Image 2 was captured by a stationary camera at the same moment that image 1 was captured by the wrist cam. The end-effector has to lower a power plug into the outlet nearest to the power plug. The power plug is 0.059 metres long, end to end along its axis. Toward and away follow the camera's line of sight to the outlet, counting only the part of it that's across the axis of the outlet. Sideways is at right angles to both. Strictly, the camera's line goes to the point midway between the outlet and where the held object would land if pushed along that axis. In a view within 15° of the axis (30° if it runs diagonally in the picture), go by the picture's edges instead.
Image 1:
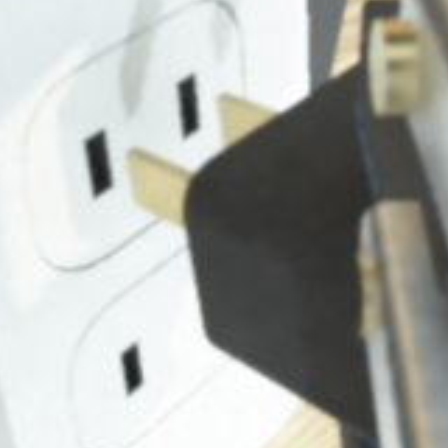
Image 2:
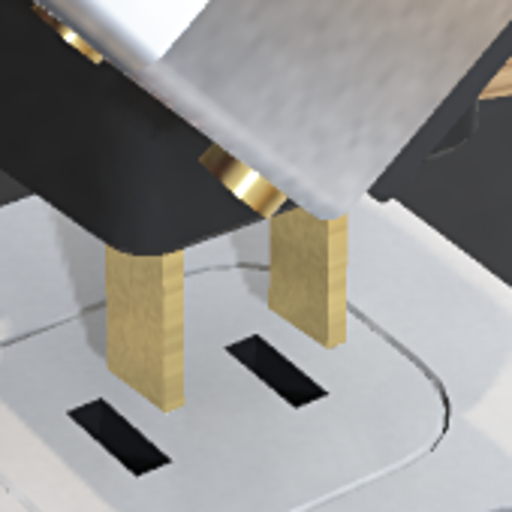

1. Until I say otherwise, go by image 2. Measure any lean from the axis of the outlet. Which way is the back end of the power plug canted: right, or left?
It's canted left.
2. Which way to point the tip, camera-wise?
Away from the camera.
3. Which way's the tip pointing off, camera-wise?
Toward the camera.
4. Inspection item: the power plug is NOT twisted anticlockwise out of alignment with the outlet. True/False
True
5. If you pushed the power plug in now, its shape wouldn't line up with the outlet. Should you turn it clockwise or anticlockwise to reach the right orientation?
Turn it anticlockwise.
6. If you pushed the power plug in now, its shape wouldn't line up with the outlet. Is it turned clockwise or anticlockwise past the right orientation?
It's turned clockwise past it.
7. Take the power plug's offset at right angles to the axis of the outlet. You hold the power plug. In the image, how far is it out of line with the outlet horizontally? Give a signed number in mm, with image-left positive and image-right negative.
-1.6 mm
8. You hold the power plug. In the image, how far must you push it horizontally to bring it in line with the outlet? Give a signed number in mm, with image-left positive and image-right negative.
+1.6 mm
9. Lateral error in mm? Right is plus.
1.6 mm
